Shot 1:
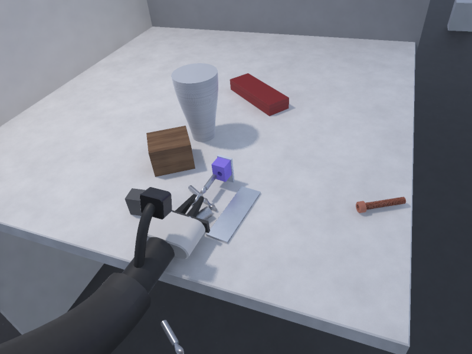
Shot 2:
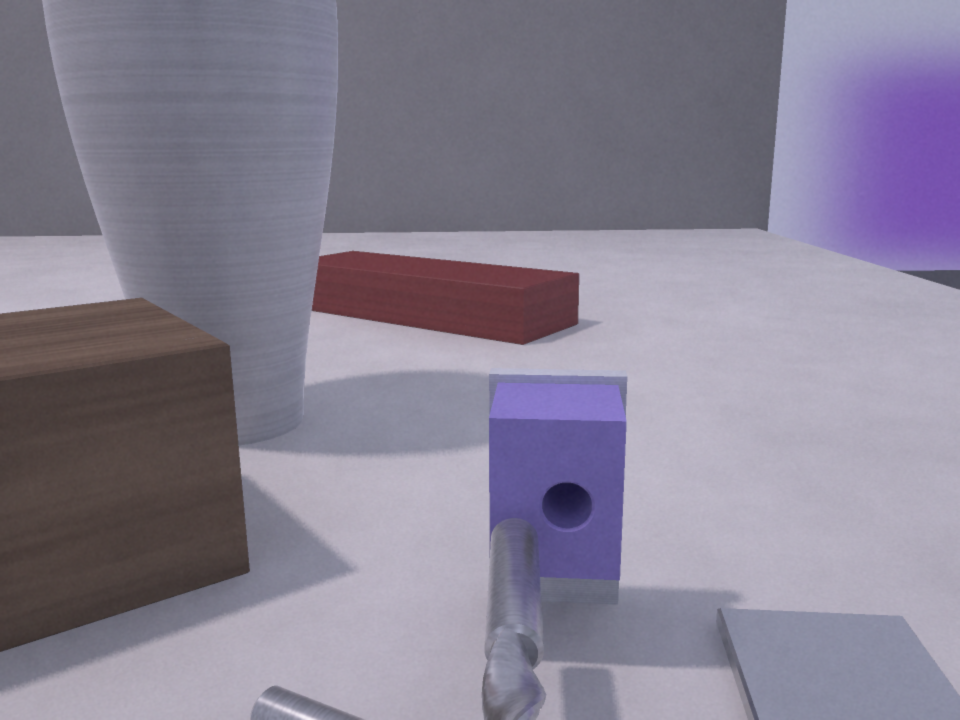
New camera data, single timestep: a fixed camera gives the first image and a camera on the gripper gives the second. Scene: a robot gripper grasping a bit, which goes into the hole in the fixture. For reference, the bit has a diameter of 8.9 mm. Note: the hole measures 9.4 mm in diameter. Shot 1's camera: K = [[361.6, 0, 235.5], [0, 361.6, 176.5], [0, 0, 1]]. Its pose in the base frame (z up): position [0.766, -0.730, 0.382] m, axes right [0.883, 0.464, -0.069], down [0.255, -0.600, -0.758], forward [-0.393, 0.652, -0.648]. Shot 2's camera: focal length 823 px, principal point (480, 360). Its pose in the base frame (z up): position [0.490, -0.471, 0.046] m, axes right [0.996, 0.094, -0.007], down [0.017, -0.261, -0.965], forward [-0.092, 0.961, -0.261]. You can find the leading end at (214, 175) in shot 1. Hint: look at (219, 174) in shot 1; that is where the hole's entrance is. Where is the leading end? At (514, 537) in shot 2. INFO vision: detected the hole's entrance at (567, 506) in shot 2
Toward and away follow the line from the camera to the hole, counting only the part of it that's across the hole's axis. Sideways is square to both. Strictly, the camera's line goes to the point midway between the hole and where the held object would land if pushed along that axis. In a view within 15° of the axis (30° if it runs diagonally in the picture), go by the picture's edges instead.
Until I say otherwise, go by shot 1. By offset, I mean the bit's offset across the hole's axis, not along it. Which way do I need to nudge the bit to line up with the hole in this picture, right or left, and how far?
Right, 4.7 mm

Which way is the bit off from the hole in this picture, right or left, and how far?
Left, 4.7 mm

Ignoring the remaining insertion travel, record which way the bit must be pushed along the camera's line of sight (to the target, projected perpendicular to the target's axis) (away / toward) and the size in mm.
Toward, 10.3 mm

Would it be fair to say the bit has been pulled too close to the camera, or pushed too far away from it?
pushed

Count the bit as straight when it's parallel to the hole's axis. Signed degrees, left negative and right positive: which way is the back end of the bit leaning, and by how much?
+3°

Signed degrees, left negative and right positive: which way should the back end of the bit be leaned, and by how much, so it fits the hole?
-3°
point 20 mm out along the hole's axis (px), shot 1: (213, 181)
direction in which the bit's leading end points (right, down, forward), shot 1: [0.42, -0.62, 0.66]
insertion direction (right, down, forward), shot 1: [0.46, -0.60, 0.65]
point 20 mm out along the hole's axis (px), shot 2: (568, 559)
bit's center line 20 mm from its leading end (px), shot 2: (514, 595)
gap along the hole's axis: 1.5 mm
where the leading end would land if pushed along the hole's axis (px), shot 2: (514, 533)
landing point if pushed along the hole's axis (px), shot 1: (215, 175)
